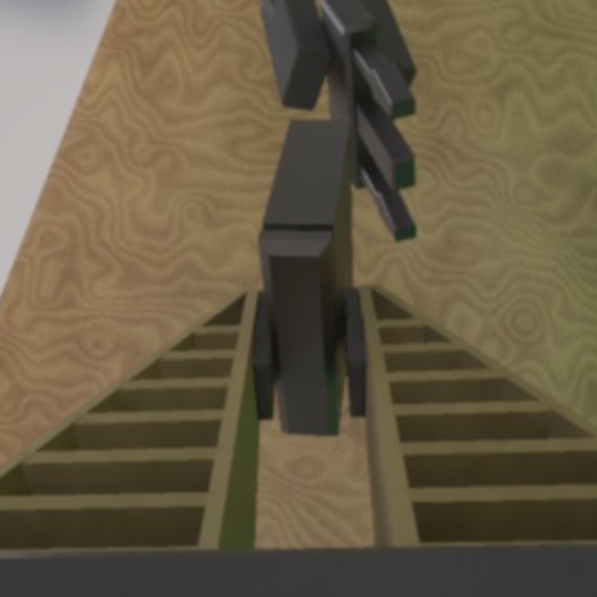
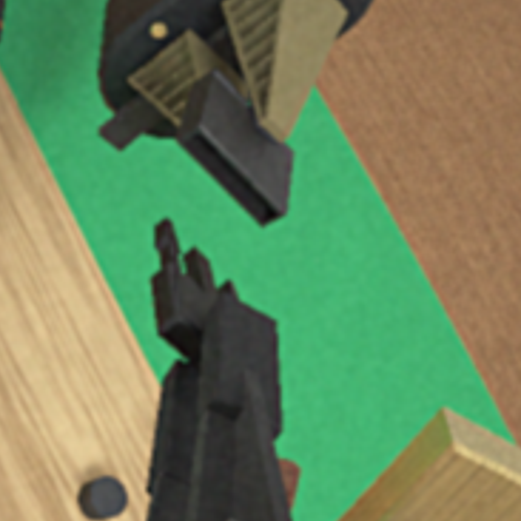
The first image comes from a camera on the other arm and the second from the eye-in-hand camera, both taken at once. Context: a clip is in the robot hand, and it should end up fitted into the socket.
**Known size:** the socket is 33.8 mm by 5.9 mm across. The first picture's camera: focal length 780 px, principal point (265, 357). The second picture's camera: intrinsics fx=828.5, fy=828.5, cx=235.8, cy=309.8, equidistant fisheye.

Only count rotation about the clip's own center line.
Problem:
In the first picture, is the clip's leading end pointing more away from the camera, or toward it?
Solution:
toward
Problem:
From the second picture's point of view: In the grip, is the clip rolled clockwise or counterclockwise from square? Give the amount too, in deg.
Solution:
21 degrees clockwise
